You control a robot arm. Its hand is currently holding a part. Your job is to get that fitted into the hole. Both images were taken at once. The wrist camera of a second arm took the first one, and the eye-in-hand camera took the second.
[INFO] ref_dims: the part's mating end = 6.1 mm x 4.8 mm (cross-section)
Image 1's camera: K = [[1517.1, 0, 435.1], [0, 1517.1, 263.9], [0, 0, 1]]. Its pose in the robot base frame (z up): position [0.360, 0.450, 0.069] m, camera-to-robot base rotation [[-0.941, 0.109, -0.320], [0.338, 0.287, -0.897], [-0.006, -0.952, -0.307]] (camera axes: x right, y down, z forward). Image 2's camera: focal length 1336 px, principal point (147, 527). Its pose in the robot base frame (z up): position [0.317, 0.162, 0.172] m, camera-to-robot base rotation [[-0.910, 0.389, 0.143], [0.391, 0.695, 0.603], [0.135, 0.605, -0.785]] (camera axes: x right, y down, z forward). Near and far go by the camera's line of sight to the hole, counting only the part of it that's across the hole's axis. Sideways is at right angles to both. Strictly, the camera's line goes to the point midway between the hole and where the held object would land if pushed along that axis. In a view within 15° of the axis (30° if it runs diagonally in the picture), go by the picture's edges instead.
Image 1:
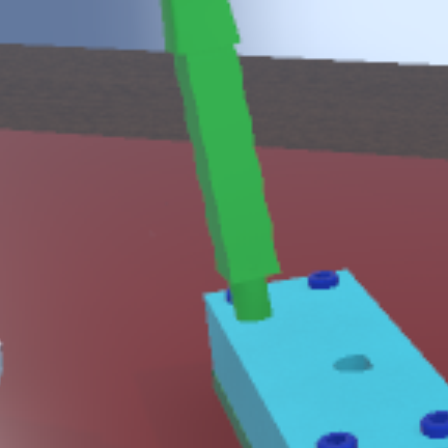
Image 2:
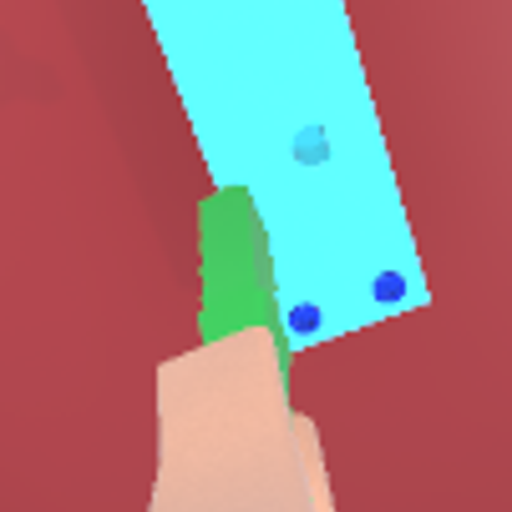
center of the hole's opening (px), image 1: (355, 363)
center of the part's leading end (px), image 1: (257, 315)
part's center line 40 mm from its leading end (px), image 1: (201, 38)
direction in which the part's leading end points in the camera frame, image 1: [0.16, 0.95, 0.28]
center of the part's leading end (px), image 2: (233, 202)
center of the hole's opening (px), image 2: (313, 145)
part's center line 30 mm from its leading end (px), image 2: (241, 297)
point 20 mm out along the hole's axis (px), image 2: (338, 205)
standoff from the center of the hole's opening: 9.7 mm
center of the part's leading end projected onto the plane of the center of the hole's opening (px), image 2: (225, 174)
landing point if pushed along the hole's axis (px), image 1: (264, 377)
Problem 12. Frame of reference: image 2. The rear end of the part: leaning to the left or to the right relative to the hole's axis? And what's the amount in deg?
left, 4°
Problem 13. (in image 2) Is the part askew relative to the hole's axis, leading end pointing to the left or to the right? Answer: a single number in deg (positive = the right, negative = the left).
4
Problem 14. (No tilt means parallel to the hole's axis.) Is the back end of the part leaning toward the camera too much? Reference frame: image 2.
Yes
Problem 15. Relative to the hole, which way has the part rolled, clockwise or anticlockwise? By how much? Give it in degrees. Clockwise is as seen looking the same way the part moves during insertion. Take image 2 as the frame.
Can't tell exactly from this view: somewhere between 14° clockwise and 17° anticlockwise. A closer look or another angle would help.
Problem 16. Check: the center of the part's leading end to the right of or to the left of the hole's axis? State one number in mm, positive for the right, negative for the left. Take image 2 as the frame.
-13.5
